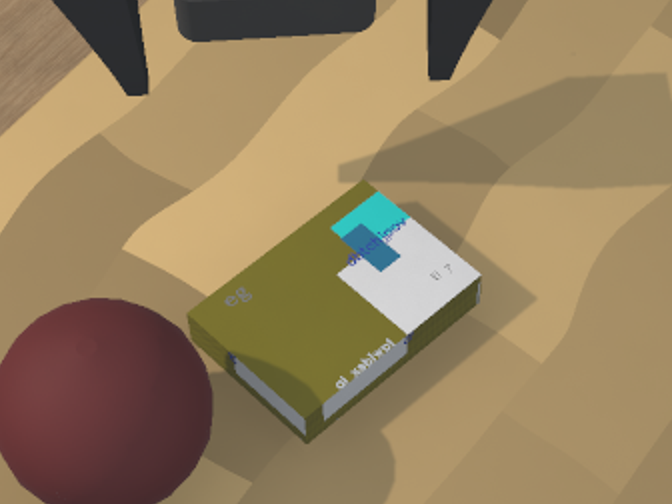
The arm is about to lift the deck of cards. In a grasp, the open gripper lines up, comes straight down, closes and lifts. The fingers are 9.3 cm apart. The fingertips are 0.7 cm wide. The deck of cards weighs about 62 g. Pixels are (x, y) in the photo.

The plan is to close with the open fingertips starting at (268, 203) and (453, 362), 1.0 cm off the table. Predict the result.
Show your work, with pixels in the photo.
Way in: clear.
The fingers overlap it by 0.6 cm from their tips.
Width at the pads: 5.7 cm
Once gripped, the pads press on it head-on.
Weight: about 62 g
Center of mass: (336, 307), 1.2 cm horizontally from the middle of where it's gripped
The pads can hold that.
Answer: It's held firmly, and lifts cleanly.
